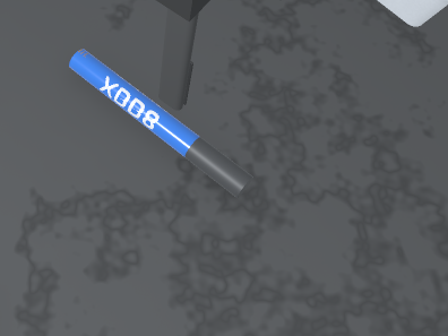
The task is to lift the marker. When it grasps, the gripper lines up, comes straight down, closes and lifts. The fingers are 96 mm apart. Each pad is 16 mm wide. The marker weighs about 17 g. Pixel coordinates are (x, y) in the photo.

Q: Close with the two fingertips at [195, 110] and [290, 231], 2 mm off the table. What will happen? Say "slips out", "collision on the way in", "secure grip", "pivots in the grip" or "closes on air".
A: slips out
